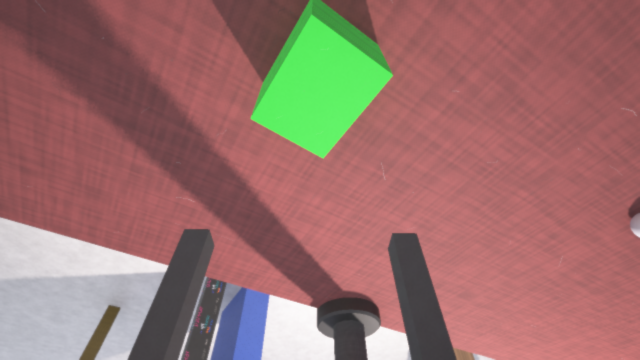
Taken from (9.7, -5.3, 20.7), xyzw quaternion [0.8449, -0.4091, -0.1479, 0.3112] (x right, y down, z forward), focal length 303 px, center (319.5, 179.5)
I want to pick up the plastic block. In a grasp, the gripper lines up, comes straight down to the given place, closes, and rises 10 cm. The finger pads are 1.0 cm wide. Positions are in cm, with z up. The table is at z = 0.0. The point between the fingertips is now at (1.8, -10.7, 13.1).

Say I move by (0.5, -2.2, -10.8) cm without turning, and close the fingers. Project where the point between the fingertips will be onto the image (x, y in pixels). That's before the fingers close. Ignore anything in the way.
(338, 122)

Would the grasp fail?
Yes.
